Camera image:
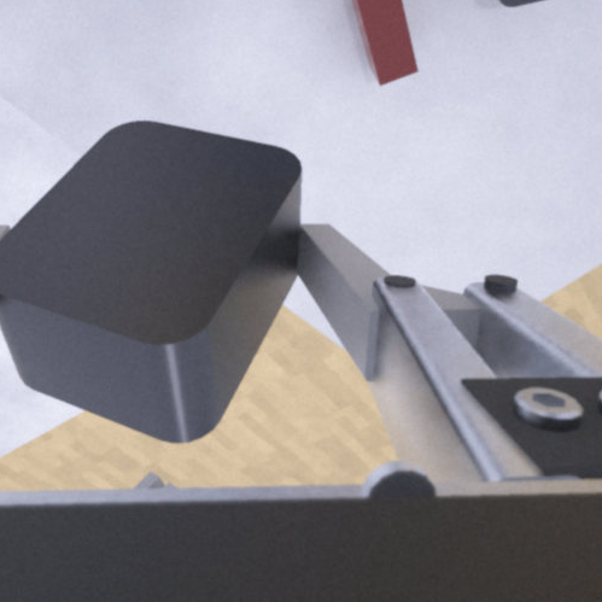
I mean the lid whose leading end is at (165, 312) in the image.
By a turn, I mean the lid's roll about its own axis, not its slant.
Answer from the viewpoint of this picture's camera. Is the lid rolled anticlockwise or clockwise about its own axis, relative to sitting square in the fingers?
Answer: clockwise
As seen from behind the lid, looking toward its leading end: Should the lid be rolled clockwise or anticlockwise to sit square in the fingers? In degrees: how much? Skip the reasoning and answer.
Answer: anticlockwise, 29 degrees
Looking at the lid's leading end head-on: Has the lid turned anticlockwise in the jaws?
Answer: yes
